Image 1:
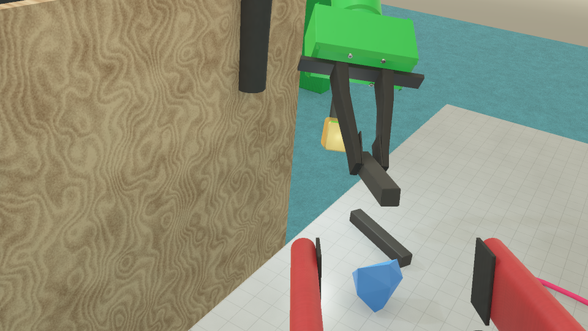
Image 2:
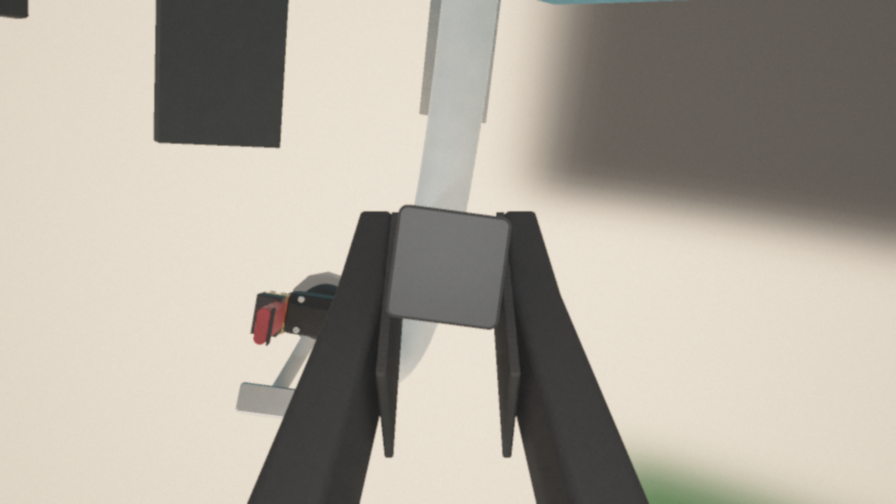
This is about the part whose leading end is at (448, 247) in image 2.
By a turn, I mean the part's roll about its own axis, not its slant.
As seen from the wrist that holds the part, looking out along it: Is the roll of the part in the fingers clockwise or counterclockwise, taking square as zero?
clockwise
